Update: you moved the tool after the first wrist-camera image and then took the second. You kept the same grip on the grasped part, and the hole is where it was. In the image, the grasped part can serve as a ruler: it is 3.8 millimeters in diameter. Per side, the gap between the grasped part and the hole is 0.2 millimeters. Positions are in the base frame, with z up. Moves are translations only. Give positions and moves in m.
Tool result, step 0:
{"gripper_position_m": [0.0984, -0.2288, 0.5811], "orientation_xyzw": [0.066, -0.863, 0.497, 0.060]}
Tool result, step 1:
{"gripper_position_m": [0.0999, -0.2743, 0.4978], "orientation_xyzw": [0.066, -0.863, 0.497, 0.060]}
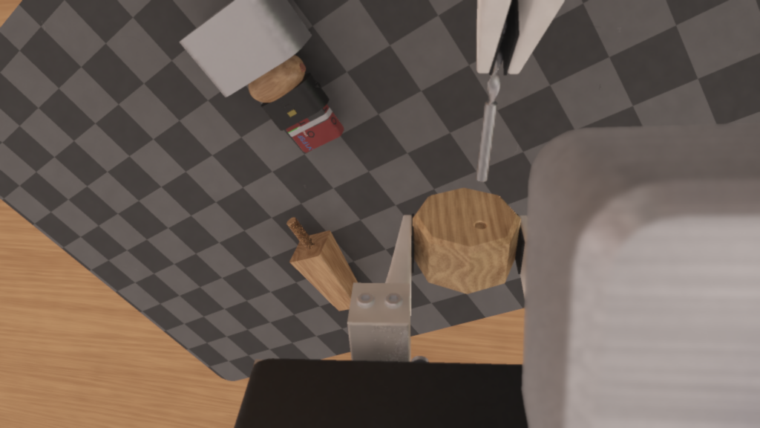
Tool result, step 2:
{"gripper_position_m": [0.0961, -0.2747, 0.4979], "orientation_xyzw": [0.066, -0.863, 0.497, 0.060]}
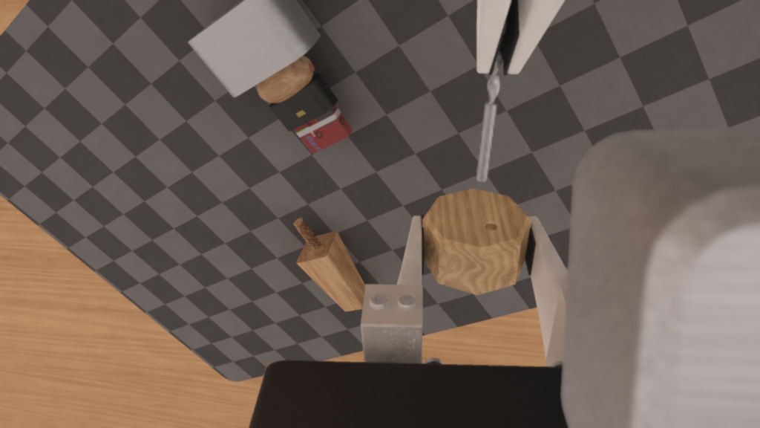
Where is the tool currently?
[0.0961, -0.2747, 0.4979]
